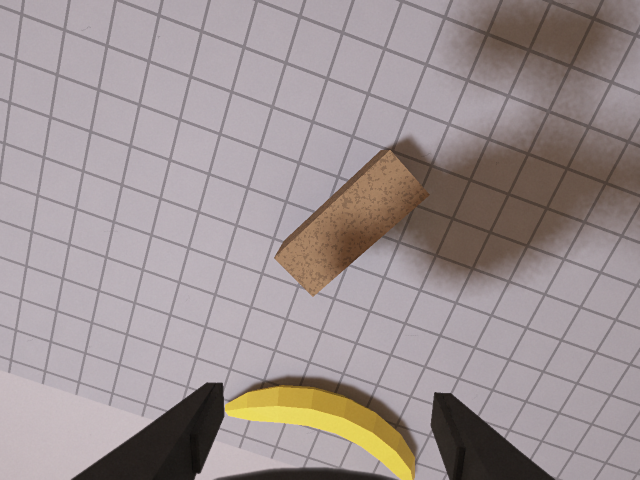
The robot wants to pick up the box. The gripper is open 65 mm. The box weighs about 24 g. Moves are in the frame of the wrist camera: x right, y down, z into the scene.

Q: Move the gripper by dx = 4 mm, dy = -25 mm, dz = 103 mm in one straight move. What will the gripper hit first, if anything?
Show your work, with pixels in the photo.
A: Path of the gripper's tip: (327, 403) to (330, 284)
Height above the table: 125 mm to 19 mm
Nothing is in the way.
Answer: Nothing

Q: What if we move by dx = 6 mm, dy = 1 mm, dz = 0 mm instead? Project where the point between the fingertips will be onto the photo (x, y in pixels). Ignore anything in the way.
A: (345, 406)

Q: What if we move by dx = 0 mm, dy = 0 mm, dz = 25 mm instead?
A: (325, 373)
